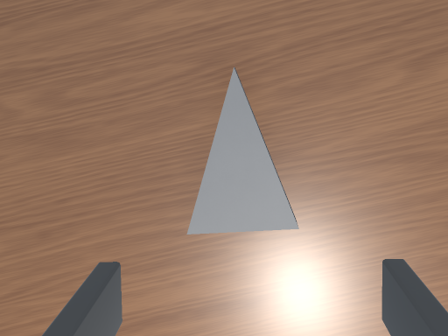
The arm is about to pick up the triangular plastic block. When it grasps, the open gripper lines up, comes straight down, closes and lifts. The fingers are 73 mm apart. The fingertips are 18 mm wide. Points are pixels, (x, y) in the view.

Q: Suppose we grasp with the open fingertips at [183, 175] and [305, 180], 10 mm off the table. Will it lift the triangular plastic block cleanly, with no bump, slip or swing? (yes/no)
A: yes
